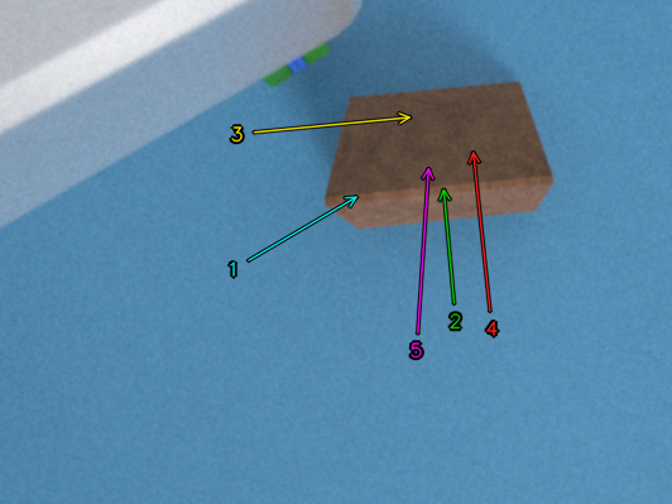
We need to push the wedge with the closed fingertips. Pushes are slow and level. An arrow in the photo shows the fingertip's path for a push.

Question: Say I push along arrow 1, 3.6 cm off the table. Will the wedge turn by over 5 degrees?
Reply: No.
